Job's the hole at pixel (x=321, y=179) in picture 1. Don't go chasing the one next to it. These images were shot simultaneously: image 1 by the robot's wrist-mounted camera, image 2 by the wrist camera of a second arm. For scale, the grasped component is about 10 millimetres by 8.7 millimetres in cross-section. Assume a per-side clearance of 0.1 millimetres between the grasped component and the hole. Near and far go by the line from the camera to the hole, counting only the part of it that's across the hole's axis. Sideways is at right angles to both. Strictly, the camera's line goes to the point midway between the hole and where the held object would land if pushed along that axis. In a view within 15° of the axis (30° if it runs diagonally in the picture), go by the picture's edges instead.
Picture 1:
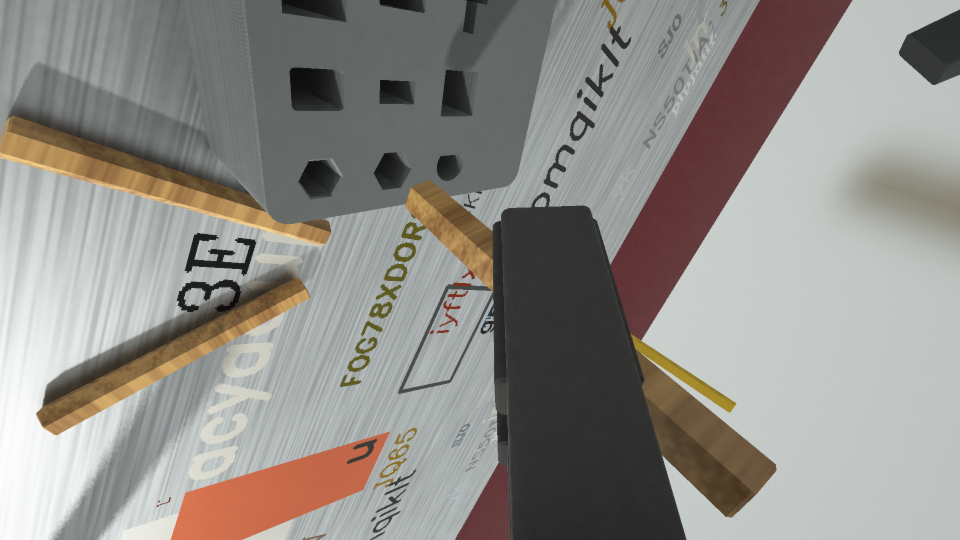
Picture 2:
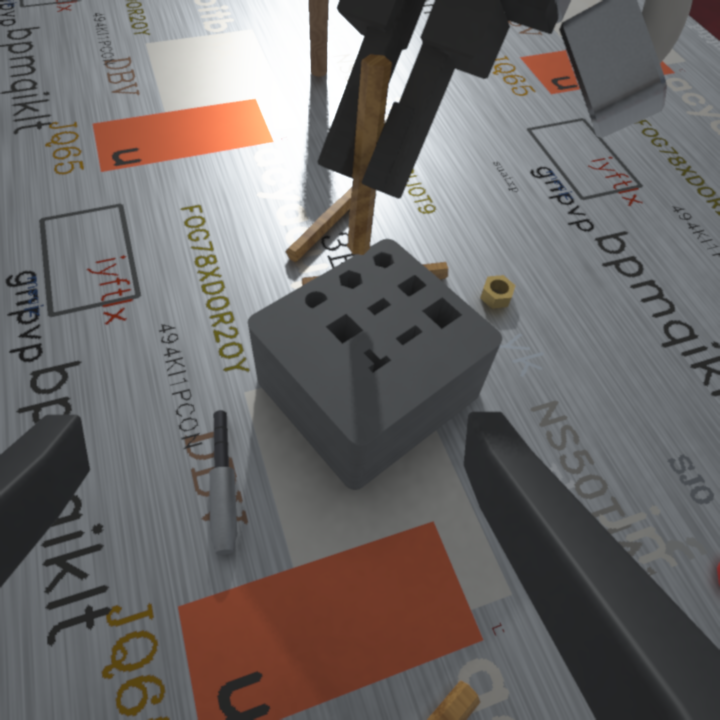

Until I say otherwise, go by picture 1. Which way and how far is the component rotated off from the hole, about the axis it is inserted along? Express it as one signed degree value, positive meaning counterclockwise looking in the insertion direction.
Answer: +18.1°

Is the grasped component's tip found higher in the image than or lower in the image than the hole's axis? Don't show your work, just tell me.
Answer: Higher

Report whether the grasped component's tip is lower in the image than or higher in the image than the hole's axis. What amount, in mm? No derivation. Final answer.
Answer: Higher, 10.4 mm

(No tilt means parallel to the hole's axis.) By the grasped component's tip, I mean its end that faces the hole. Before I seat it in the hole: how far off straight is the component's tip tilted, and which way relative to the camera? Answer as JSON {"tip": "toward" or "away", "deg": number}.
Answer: {"tip": "away", "deg": 1.7}

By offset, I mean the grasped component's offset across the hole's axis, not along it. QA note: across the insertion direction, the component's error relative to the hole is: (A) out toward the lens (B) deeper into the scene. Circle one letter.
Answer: B

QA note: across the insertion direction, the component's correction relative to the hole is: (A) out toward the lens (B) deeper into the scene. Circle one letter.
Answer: A

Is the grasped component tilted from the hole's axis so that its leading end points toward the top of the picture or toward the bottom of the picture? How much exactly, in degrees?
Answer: Up, 5.8°

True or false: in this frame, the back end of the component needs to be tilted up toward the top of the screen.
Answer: True
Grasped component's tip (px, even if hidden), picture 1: (422, 198)
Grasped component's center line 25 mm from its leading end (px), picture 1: (484, 253)
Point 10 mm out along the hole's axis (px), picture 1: (341, 194)
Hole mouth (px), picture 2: (383, 259)
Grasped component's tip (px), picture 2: (358, 248)
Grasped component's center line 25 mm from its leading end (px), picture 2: (363, 200)
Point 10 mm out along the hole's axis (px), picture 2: (385, 244)
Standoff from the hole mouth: 18.0 mm
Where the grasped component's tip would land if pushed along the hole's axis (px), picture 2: (356, 276)
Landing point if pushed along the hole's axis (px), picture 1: (382, 171)

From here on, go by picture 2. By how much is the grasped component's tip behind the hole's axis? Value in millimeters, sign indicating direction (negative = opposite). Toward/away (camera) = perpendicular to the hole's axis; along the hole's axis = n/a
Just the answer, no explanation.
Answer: -11.7

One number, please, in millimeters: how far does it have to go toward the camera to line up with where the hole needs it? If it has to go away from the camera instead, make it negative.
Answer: -11.7 mm

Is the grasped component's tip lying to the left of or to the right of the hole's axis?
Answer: Left

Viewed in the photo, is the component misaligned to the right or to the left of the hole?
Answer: Left
